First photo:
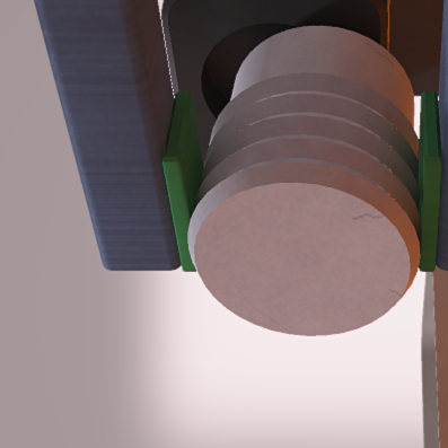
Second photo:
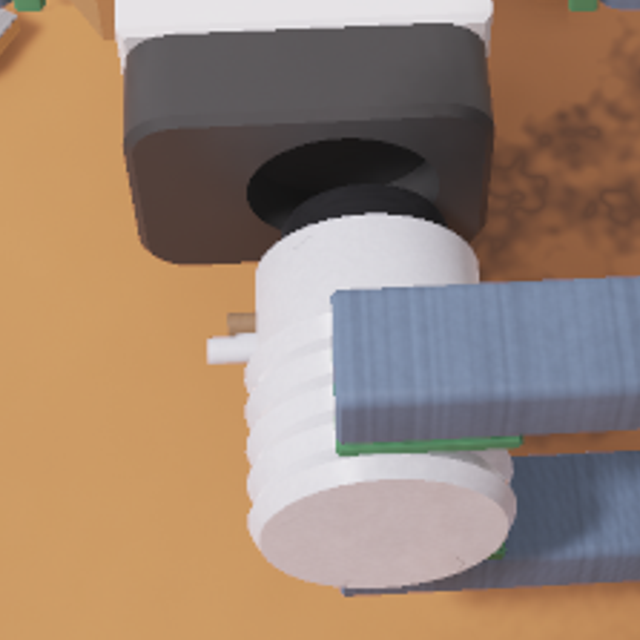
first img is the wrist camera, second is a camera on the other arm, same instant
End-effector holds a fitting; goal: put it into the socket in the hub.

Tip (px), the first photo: (327, 77)
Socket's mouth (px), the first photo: (276, 87)
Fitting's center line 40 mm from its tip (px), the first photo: (305, 240)
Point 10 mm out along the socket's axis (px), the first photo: (272, 123)
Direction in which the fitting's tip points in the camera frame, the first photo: [0.05, -0.73, 0.68]
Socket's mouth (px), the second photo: (343, 191)
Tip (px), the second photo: (363, 229)
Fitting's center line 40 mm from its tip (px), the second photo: (381, 499)
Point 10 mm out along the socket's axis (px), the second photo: (346, 256)
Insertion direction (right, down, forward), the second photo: [-0.07, -0.82, 0.57]
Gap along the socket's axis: 0.0007 m
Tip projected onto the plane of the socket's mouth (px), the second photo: (363, 224)
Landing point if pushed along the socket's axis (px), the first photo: (327, 74)

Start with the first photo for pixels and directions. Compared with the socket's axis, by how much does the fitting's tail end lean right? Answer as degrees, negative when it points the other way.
-3

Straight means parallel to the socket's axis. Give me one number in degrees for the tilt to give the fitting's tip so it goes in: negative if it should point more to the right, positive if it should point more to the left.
+3°

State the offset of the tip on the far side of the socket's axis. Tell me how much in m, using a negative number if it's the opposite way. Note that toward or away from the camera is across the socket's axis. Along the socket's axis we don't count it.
-0.0036

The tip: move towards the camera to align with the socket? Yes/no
No

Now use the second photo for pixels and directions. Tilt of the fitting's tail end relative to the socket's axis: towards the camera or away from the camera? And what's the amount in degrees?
Towards, 3 degrees

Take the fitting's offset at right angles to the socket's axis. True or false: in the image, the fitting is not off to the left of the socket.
True

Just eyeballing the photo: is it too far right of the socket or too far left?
It's too far right.
